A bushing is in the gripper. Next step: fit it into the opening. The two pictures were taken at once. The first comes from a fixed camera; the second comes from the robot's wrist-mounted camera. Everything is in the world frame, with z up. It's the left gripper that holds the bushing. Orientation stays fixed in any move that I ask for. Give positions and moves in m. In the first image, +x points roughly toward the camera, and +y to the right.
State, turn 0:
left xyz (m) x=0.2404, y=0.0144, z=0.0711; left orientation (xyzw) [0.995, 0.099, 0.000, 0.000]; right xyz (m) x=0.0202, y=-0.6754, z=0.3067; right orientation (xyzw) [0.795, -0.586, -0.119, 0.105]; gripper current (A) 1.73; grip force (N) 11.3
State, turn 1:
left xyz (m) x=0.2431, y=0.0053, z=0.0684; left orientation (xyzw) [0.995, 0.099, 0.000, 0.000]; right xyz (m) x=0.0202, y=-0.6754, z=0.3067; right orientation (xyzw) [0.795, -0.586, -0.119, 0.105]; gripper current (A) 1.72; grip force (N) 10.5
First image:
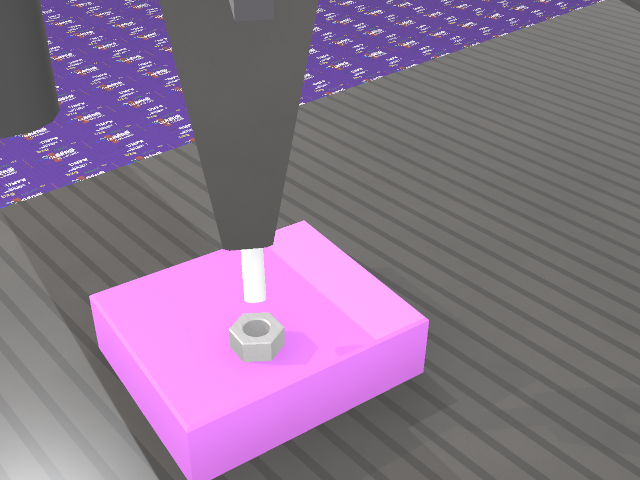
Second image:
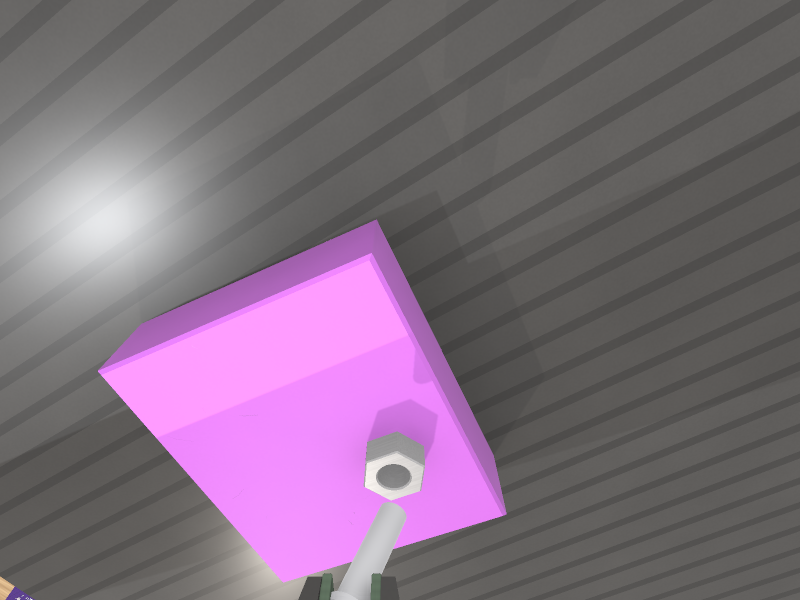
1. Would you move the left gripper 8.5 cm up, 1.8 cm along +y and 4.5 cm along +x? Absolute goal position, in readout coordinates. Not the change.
x=0.2881, y=0.0233, z=0.1534
